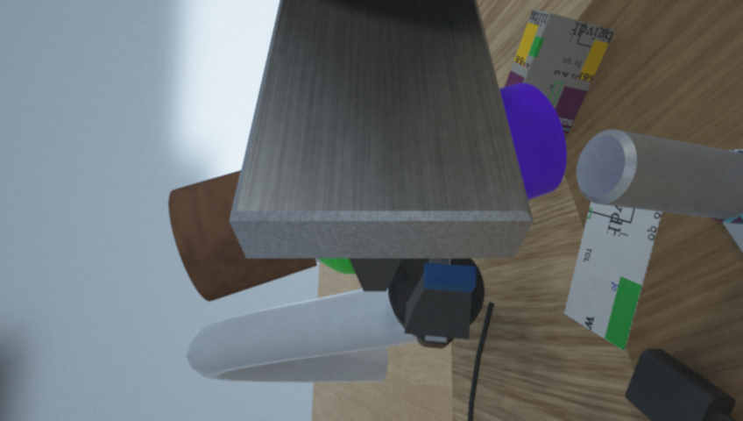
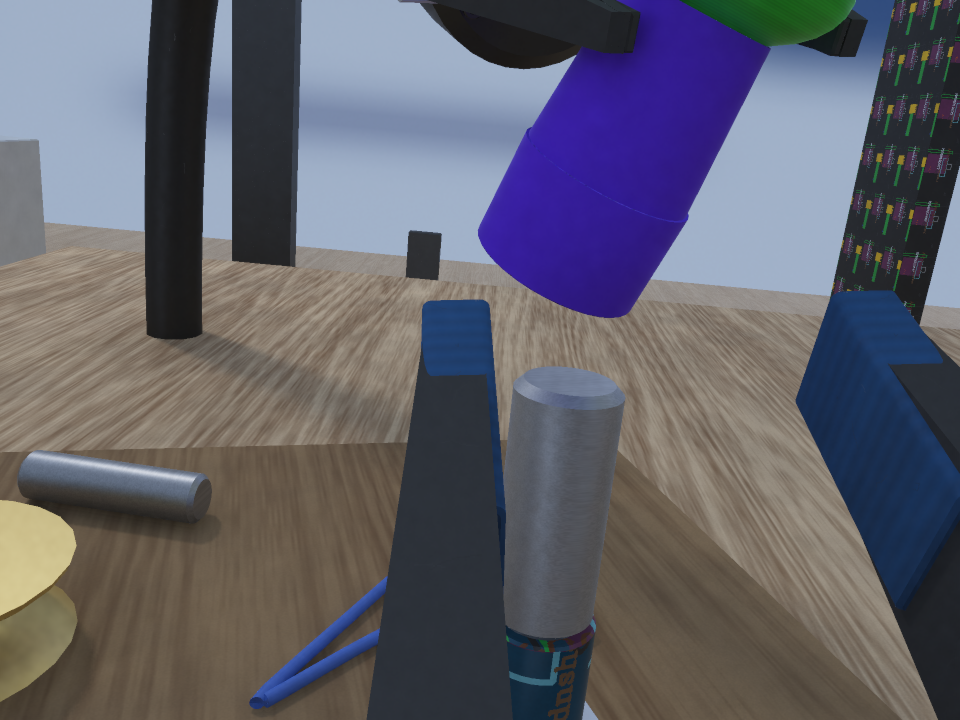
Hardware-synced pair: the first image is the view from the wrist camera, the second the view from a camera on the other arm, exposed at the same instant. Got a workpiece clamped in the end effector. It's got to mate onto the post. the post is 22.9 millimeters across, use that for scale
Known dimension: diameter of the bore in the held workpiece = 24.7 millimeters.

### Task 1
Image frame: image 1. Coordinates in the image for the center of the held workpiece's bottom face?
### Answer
(530, 139)
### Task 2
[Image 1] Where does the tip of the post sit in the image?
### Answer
(599, 166)
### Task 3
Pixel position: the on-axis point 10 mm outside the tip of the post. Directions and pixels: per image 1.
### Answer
(572, 162)
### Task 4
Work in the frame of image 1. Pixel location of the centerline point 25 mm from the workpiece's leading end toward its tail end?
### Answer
(453, 163)
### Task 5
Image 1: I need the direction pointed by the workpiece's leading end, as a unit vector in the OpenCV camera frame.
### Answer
[0.94, -0.30, 0.15]
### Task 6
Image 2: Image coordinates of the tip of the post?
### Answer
(570, 380)
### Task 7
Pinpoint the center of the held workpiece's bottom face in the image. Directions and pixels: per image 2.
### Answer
(555, 267)
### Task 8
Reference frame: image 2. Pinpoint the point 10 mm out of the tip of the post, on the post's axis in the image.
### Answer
(576, 333)
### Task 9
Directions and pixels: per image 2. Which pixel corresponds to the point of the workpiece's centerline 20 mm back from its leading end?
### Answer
(606, 176)
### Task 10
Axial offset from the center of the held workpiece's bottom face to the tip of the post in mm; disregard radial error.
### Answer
23.1 mm
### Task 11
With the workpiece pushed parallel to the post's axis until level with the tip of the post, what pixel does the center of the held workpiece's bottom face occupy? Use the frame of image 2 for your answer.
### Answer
(541, 380)
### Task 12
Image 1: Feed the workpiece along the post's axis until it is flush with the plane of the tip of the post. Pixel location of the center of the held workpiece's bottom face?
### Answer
(593, 149)
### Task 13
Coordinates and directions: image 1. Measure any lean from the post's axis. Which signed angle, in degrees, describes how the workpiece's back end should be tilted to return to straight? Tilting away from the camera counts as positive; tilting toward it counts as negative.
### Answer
-2°
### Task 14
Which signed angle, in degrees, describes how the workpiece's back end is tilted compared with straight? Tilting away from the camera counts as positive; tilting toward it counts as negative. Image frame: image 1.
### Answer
+2°
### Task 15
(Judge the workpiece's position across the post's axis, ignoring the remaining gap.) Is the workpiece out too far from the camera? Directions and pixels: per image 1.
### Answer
Yes
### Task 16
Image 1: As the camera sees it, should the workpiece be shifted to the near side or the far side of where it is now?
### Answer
the near side
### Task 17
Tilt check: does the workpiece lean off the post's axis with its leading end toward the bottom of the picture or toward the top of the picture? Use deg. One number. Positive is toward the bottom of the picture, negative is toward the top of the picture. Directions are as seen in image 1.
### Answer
-24
